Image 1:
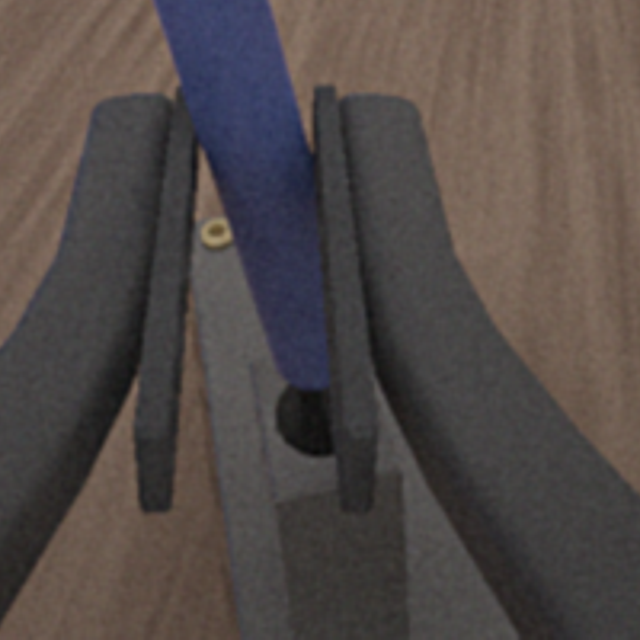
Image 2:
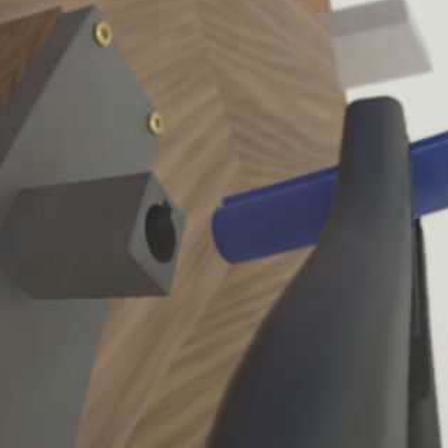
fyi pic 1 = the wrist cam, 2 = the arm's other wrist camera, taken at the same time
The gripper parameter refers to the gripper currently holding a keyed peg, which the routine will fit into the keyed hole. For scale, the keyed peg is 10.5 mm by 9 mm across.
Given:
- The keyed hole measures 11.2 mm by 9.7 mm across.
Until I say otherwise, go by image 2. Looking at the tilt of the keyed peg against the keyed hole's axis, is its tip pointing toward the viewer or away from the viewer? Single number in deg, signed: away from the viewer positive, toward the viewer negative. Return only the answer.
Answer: 5.6
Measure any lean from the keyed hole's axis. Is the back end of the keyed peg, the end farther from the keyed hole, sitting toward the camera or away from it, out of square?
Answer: Toward the camera
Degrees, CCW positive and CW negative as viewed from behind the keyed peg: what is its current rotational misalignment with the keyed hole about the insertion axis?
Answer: 16.2°
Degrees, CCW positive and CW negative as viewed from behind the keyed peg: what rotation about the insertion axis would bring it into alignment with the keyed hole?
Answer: -16.2°
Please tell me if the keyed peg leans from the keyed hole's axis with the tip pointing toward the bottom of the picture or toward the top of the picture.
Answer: down
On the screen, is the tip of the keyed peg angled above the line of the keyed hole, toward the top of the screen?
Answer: No
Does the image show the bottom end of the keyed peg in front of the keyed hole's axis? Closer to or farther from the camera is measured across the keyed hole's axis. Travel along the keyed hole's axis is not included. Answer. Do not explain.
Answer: yes
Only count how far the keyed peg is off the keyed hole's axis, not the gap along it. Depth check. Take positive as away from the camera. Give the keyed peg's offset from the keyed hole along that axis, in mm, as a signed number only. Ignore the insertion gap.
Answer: -1.3
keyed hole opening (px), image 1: (320, 411)
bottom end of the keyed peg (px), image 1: (316, 346)
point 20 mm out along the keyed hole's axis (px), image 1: (307, 273)
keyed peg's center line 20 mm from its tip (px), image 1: (271, 195)
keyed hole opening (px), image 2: (161, 233)
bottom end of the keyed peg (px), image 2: (227, 235)
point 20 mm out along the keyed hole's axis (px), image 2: (276, 219)
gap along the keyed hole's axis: 12.3 mm
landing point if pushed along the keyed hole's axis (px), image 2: (158, 243)
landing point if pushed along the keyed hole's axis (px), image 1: (324, 429)
